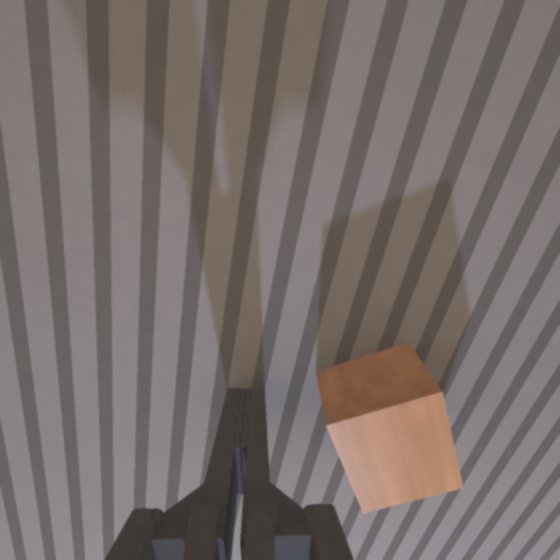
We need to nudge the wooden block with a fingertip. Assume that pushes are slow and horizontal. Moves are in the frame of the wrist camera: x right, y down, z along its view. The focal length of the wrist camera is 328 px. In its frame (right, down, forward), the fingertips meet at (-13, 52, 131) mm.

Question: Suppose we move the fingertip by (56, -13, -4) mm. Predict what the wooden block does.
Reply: It slides, and turns clockwise by about 50° (seen from above).
